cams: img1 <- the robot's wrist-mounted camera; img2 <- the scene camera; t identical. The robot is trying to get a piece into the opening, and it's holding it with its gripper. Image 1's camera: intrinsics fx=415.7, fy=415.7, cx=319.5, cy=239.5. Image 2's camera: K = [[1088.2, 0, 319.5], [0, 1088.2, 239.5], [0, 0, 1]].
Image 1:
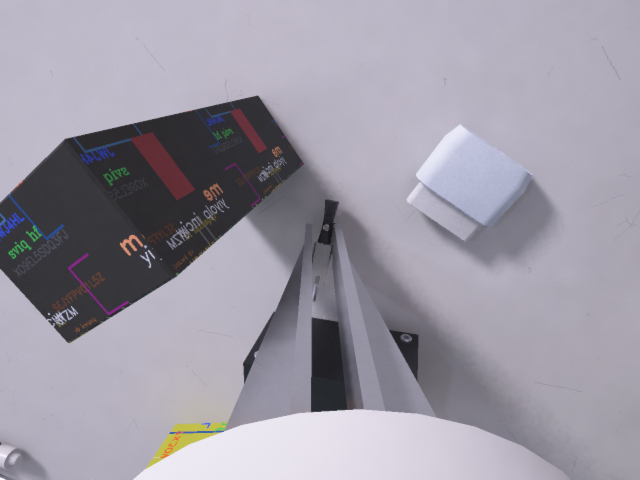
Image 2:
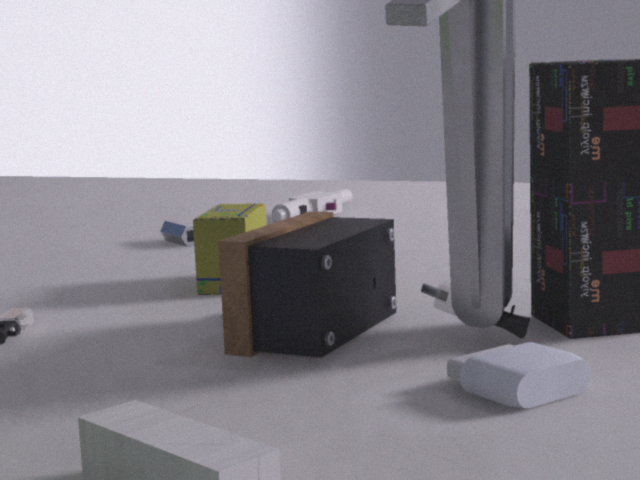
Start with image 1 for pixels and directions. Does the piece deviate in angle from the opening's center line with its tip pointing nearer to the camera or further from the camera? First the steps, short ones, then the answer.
If it were straight, the piece would be seen about 58° from end-on
It's seen about 72° from end-on
Its tail end leans 72 - 58 = 14° further from the camera, so its tip points nearer to the camera
So: Nearer
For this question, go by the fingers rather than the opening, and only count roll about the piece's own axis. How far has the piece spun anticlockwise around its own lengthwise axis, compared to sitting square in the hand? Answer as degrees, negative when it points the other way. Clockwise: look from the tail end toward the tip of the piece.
-10
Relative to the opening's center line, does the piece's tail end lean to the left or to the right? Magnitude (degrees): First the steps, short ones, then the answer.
Tip at (313, 300)
30 mm back along its center line: (326, 230)
If it were straight, that would be at (315, 234)
The difference has a component of 11.4 px to the right
At about 2.51 px/mm, that's 11.4 / 2.51 = 4.5 mm
Its tail end leans asin(4.5 / 30) = 9° that way, so its tip points to the left
So: Right, 9°
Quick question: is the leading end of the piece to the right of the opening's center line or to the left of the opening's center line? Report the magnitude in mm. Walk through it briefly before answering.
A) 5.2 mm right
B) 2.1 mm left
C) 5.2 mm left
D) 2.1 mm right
Tip at (313, 300), opening at (307, 339)
Gap along the axis ≈ 20.5 mm
Pushed straight in, it lands at (312, 340)
Its miss has a component of 4.8 px to the right
Scale that way ≈ 2.27 px/mm
Offset = 4.8 / 2.27 = 2.1 mm
So: D
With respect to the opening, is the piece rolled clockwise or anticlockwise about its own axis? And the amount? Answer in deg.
Anticlockwise, 2°
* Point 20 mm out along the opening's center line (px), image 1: (308, 300)
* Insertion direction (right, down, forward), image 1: [-0.03, 0.91, 0.41]
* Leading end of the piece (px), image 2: (422, 287)
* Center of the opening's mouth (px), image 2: (374, 283)
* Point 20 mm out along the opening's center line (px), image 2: (423, 286)
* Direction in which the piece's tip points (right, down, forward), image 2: [-0.83, -0.32, 0.46]
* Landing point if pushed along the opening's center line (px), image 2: (372, 284)
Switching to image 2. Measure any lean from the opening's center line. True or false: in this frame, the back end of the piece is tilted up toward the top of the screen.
False
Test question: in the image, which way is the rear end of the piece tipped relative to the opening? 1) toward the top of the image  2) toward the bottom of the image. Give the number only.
2
